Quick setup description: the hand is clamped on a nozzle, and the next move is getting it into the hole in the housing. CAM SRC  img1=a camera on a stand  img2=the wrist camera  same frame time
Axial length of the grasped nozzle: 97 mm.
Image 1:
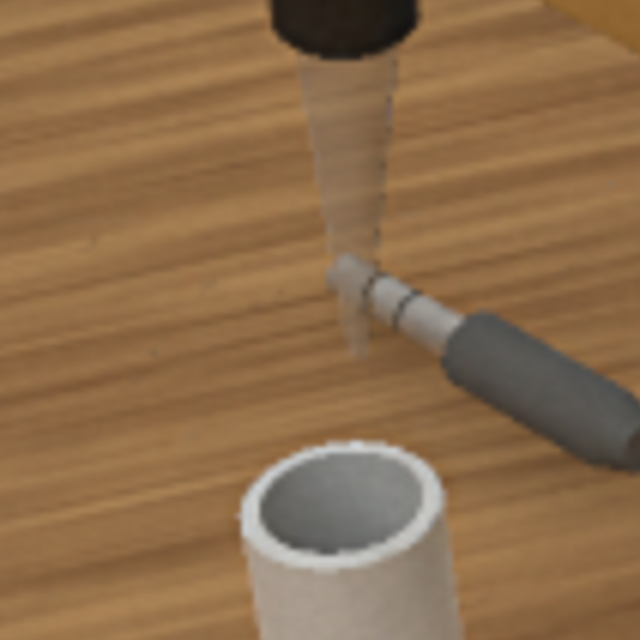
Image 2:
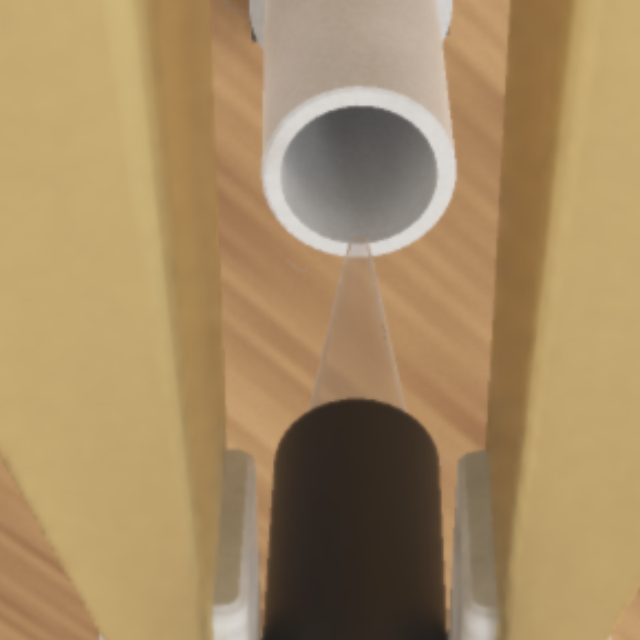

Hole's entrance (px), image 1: [340, 502]
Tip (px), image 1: [358, 352]
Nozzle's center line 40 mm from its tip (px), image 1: [346, 26]
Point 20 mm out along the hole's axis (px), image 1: [317, 352]
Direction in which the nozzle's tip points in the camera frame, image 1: [0.06, 0.77, 0.64]
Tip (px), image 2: [358, 243]
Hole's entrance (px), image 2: [359, 176]
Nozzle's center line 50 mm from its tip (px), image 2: [356, 528]
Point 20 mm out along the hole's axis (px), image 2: [363, 277]
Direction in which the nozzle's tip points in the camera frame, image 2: [0.00, -0.65, 0.76]
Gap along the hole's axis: 20.8 mm
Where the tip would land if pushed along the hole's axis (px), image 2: [354, 139]
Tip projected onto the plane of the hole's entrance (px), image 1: [381, 508]
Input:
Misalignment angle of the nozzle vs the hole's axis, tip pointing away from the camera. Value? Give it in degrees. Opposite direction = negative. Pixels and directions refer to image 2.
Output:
5
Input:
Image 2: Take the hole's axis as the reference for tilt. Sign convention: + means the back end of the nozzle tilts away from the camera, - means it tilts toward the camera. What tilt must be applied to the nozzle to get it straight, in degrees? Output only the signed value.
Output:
+5
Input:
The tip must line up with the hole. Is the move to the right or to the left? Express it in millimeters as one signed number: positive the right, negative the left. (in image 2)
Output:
0.4
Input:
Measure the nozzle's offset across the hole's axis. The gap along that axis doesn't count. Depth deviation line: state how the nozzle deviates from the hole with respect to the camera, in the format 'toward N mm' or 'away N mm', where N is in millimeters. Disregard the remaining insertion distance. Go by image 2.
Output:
toward 4.8 mm
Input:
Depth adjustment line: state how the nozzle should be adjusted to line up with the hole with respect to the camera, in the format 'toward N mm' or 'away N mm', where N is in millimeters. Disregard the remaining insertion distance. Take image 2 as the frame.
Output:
away 4.8 mm
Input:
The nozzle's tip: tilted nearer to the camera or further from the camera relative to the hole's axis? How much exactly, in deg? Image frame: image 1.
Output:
Further, 1°
